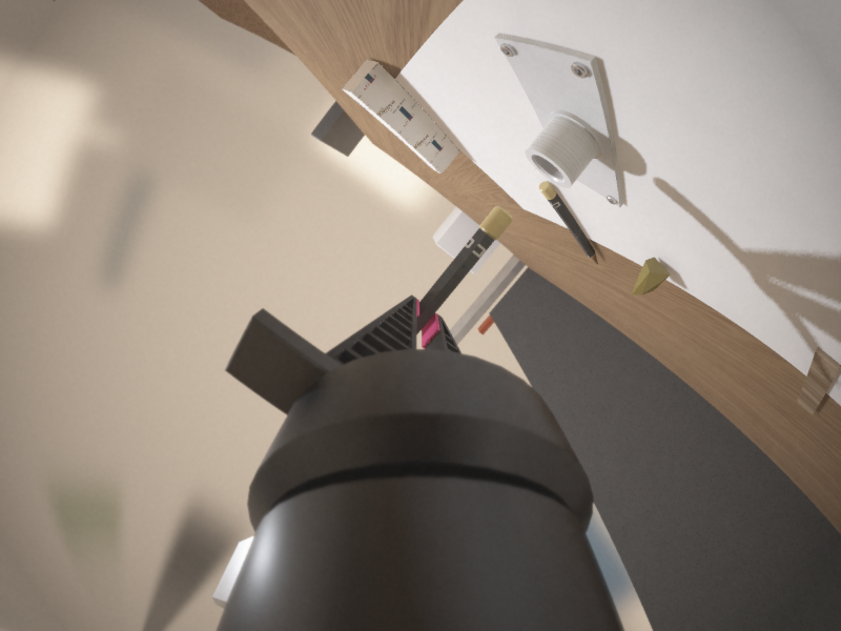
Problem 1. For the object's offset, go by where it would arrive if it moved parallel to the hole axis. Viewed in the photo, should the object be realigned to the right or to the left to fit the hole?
Right

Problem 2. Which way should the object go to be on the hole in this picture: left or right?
right

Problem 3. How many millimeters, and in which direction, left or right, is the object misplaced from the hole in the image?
2.7 mm, left
